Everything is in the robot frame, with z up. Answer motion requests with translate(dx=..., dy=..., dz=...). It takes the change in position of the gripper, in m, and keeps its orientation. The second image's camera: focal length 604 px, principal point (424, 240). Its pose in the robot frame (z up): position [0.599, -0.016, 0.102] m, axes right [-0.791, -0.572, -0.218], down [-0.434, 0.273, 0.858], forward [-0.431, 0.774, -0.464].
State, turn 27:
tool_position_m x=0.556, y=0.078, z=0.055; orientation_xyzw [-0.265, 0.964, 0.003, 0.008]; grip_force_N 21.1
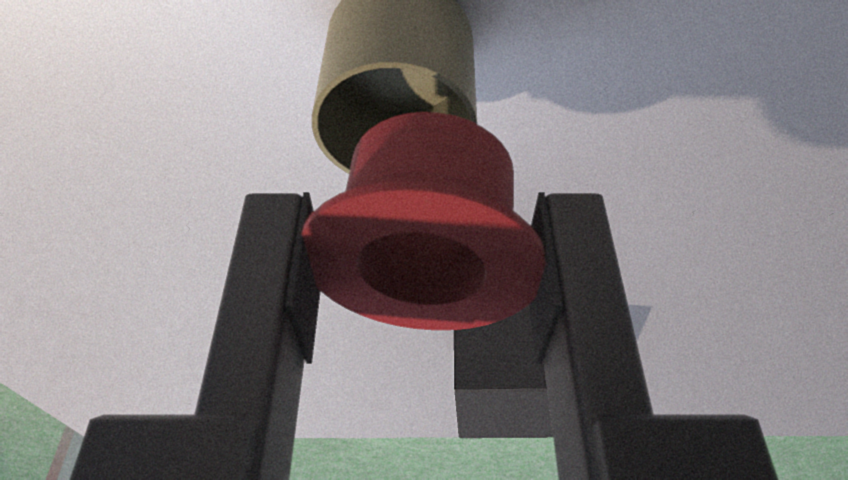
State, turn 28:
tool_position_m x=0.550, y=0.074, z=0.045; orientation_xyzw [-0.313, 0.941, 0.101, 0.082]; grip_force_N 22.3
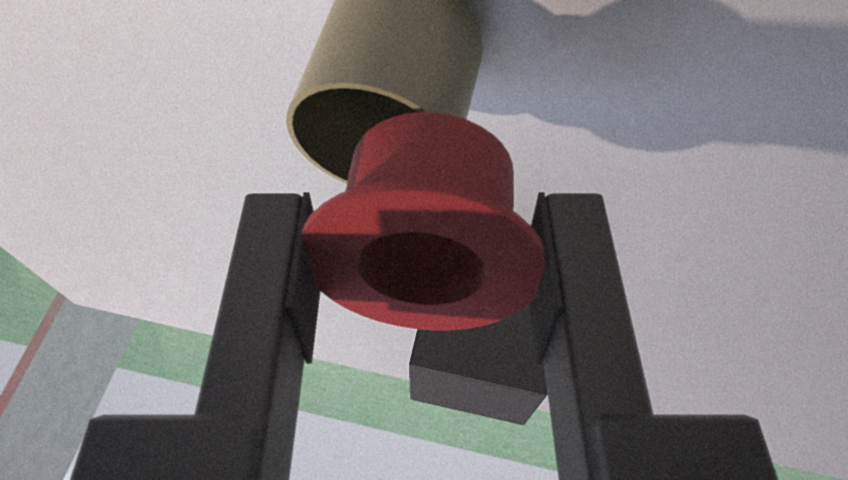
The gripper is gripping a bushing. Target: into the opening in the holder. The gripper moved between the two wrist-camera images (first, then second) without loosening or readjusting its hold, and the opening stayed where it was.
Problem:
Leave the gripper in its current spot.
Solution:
translate(dx=0.000, dy=0.000, dz=0.000)
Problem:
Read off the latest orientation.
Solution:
[-0.313, 0.941, 0.101, 0.082]
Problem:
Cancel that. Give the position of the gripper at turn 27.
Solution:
x=0.556, y=0.078, z=0.055
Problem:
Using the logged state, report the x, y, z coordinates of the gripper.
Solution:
x=0.550, y=0.074, z=0.045
